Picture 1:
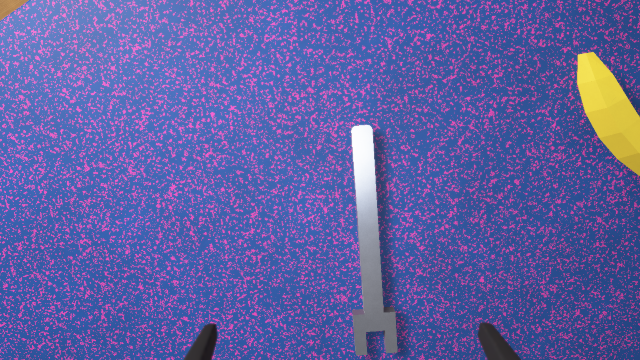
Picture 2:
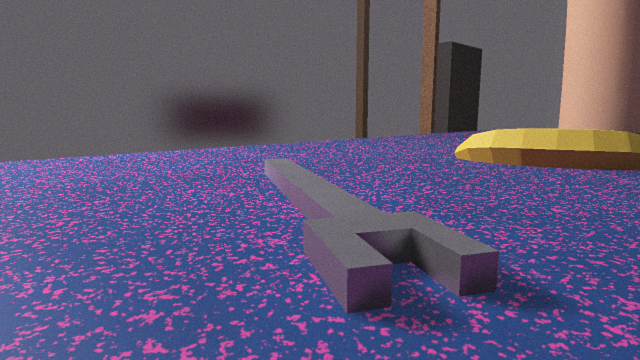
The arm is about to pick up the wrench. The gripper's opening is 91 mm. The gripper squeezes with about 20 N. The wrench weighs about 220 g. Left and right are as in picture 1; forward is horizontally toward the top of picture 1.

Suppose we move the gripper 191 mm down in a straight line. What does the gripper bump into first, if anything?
The table
